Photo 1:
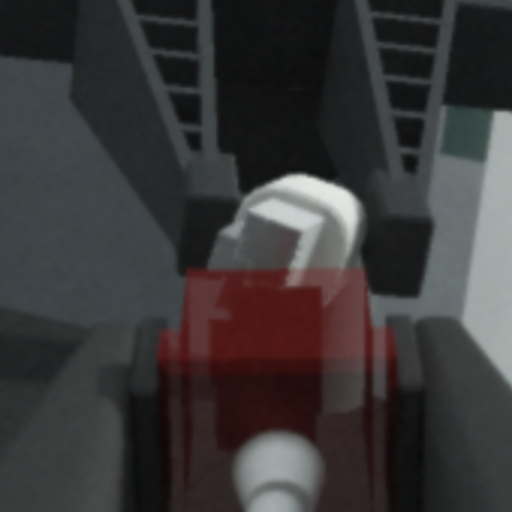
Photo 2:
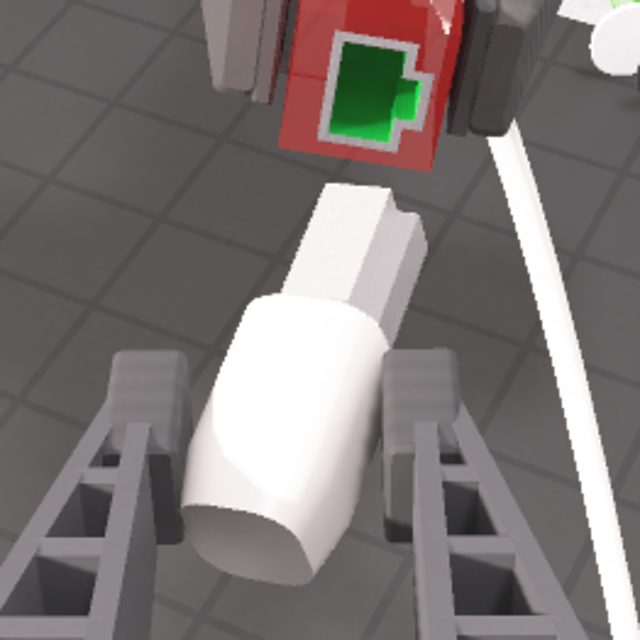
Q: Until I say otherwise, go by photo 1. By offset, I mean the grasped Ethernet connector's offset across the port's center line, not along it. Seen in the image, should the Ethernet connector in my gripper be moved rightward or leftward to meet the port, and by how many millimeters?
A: Rightward, 1.9 mm
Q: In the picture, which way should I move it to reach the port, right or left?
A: right
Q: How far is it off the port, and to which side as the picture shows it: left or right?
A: 1.9 mm to the left
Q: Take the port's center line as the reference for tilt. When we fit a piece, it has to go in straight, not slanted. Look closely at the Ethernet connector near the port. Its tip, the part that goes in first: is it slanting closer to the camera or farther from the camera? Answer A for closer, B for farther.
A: A
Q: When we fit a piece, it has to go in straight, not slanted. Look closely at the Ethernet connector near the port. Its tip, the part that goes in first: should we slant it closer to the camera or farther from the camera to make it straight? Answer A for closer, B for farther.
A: B
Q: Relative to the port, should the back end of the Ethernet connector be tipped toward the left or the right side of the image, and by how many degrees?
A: Toward the left side, 11 degrees
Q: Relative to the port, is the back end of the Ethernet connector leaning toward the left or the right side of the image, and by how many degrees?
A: Toward the right side, 11 degrees
